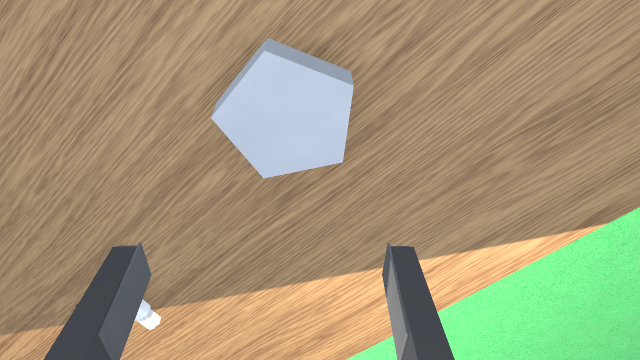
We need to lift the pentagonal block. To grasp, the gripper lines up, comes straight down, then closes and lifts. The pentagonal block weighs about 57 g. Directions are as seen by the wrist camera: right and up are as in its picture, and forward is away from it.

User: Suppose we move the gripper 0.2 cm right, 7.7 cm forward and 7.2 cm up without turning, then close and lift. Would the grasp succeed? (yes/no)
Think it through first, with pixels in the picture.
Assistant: Open fingertips: [221, 65] and [361, 67]
Their height above the table: 2.6 cm
Way in: clear.
Between the pads: nothing. They close 0.9 cm short of it.
Answer: no
